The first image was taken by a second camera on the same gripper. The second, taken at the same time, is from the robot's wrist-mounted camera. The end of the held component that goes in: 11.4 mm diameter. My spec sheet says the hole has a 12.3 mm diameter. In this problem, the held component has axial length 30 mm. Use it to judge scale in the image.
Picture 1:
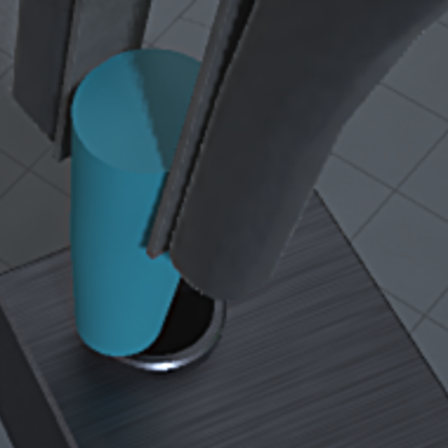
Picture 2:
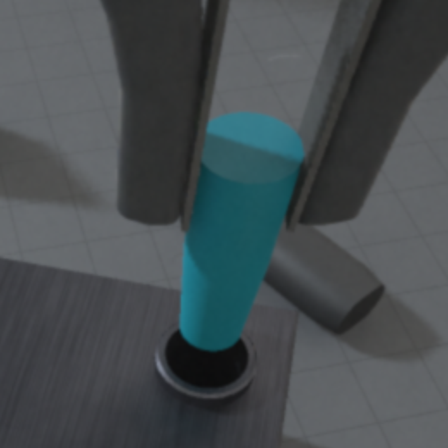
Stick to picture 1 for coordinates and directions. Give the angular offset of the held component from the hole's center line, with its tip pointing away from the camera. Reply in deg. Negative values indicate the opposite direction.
0.1
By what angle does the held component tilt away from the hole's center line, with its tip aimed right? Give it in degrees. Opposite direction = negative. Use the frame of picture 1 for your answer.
0.0
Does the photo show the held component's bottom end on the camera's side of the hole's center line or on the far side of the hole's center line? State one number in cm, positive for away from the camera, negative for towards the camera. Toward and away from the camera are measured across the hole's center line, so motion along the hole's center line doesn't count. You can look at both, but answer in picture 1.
-0.28
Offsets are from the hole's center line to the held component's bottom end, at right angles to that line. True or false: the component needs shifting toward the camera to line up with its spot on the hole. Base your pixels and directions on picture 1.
False
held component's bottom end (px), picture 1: [118, 317]
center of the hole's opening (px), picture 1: [155, 305]
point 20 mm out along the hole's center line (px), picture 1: [181, 181]
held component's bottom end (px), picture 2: [210, 325]
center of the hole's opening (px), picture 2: [206, 354]
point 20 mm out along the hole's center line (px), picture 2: [229, 252]
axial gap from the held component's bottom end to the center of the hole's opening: 0.10 cm
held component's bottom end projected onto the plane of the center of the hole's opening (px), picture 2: [209, 330]
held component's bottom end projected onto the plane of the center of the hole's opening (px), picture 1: [117, 323]
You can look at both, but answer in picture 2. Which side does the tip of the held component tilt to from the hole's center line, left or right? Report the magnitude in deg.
right, 0.1°
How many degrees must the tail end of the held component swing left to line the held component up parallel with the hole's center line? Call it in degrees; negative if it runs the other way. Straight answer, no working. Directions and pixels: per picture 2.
-0.1
